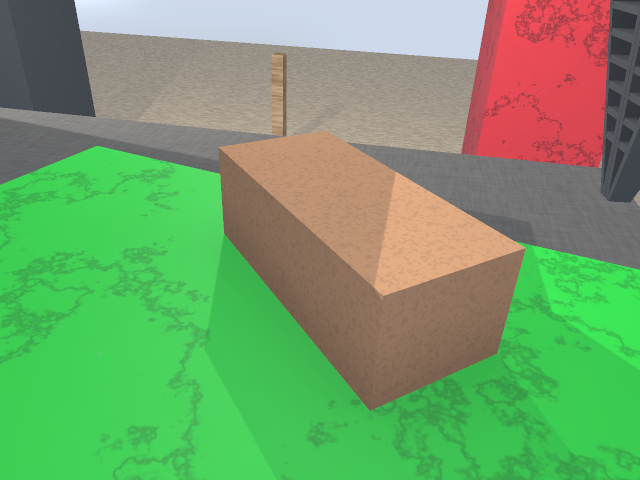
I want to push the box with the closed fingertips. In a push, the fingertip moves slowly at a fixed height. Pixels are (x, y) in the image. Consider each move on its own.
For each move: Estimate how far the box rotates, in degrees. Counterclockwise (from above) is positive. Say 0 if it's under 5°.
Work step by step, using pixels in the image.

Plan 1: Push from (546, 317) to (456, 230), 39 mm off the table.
Center of mass: (342, 239)
Looking along the push, its line passes 46 mm right of the center of mass.
Pushing on the right turns it counterclockwise.
Answer: 20

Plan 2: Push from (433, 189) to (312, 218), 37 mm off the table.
Center of mass: (342, 239)
Looking along the push, its line passes 8 mm right of the center of mass.
Pushing on the right turns it counterclockwise.
Answer: 15

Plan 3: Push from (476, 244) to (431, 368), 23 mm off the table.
Center of mass: (342, 239)
Looking along the push, its line passes 60 mm left of the center of mass.
Pushing on the left turns it clockwise.
Answer: -28

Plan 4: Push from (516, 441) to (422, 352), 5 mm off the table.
Center of mass: (342, 239)
Looking along the push, its line passes 1 mm right of the center of mass.
That leaves almost no lever to turn it.
Answer: 0

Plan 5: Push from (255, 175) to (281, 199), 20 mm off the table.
Center of mass: (342, 239)
Looking along the push, its line passes 1 mm right of the center of mass.
That leaves almost no lever to turn it.
Answer: 0
